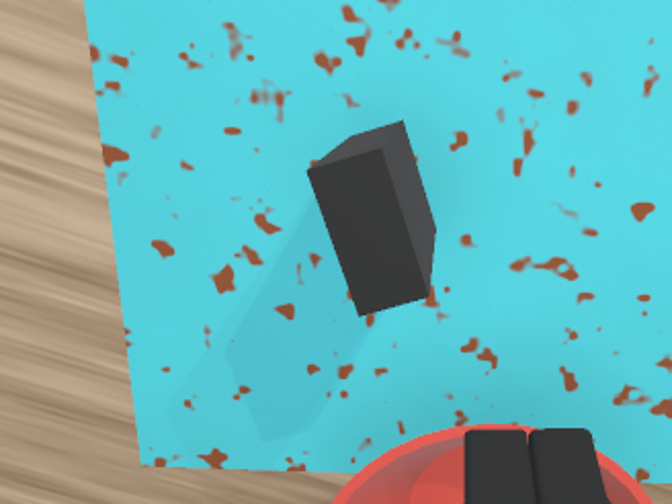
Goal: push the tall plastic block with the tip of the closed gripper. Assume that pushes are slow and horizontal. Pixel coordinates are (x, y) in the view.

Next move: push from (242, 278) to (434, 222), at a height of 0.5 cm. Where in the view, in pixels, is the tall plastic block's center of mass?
(384, 204)

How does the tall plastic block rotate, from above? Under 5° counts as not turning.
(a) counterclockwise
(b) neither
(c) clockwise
a
